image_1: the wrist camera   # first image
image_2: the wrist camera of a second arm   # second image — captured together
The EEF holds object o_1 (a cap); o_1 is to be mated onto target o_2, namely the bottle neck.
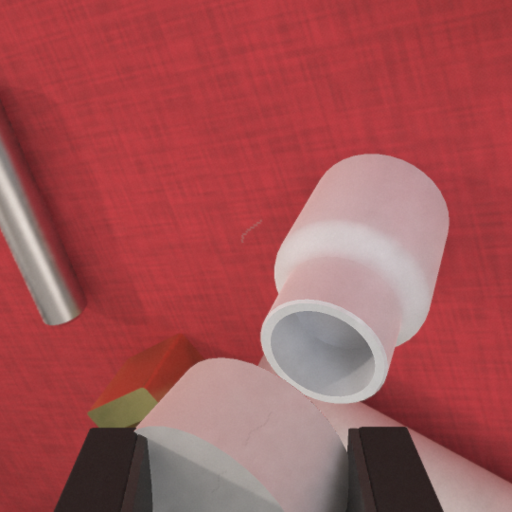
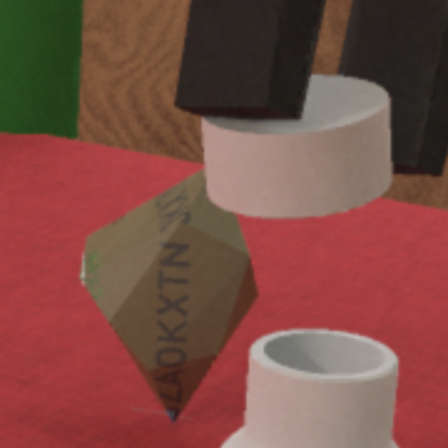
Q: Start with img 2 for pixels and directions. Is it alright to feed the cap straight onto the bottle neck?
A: No. Swing the cap's rear end 7.2 deg to the right and 6.3 deg further from the camera, pivoting on its leading end. Shift the cap 5.7 mm to the right and 3.8 mm nearer to the camera. Then guide it straight on.

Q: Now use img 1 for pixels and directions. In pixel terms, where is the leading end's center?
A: [261, 441]

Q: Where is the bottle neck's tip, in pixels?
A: [321, 354]

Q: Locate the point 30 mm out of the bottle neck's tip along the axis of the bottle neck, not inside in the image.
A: [257, 509]

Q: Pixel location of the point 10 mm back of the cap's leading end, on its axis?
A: [220, 499]

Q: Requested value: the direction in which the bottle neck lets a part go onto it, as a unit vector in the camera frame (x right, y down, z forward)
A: [0.36, -0.44, 0.82]

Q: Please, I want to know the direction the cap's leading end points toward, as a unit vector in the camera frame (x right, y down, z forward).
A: [0.51, -0.40, 0.76]

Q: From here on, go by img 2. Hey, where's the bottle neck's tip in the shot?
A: [324, 353]

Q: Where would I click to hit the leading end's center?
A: [298, 185]

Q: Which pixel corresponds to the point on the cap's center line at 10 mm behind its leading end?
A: [294, 122]

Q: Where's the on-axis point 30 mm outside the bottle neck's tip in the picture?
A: [340, 160]

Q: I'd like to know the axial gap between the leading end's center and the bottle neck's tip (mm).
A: 24.8

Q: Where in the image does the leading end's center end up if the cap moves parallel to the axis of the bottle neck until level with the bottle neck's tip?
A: [287, 341]

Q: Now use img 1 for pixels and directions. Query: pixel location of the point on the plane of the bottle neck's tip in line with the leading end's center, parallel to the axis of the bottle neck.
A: [314, 322]
